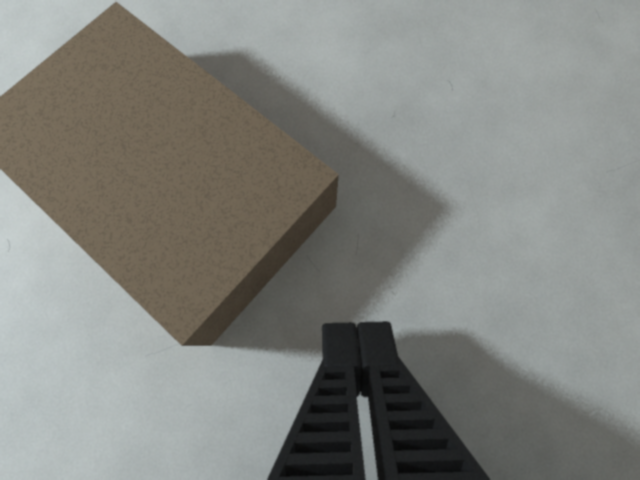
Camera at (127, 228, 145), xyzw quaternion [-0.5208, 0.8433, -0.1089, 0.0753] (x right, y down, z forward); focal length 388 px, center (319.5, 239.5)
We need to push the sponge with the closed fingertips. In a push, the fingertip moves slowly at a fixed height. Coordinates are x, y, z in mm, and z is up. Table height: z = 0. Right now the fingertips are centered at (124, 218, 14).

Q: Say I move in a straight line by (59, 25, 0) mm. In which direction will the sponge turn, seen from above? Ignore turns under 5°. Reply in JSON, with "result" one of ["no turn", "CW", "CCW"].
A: {"result": "no turn"}

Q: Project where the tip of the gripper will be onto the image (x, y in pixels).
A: (217, 218)

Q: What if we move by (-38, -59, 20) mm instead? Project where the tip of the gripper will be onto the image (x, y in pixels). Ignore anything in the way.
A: (623, 365)

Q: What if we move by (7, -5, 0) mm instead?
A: (359, 310)

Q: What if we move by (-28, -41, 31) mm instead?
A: (569, 365)
